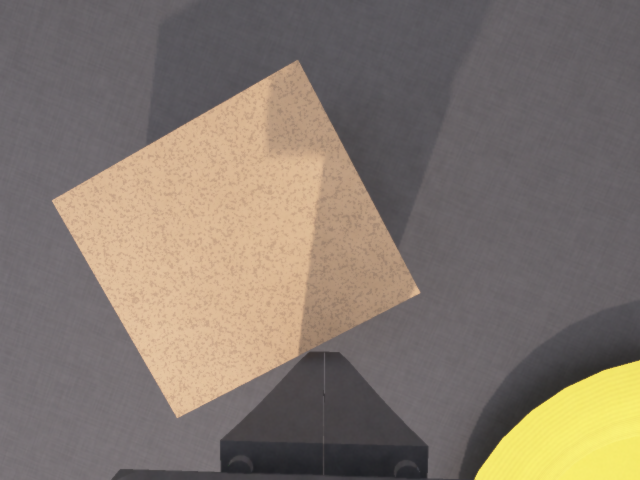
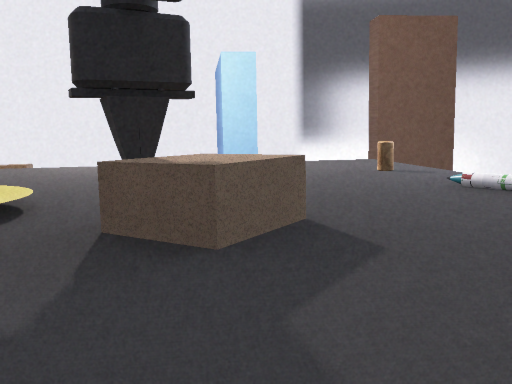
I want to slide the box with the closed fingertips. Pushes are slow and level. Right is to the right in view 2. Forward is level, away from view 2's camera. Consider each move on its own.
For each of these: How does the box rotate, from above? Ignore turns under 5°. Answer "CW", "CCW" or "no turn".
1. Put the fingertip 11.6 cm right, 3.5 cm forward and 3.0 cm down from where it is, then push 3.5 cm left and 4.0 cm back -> no turn
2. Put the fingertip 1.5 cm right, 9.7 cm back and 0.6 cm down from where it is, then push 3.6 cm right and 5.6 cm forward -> no turn
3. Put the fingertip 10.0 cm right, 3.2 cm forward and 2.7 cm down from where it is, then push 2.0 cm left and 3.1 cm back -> no turn
